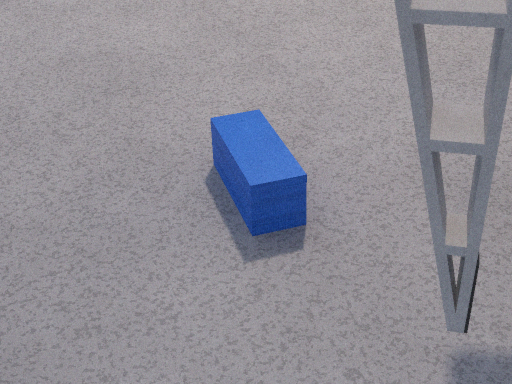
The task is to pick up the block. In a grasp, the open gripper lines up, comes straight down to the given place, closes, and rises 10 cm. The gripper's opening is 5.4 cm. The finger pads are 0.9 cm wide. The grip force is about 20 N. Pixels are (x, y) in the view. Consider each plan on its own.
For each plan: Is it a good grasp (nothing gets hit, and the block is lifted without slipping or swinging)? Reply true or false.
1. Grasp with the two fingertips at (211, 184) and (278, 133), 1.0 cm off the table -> true
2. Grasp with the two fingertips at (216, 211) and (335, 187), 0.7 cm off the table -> true
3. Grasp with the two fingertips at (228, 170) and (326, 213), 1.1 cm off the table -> false
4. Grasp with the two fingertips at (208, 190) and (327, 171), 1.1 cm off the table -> true
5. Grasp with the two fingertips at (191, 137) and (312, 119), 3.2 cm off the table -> false
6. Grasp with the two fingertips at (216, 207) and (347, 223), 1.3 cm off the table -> false
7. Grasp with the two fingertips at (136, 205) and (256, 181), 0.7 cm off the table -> false
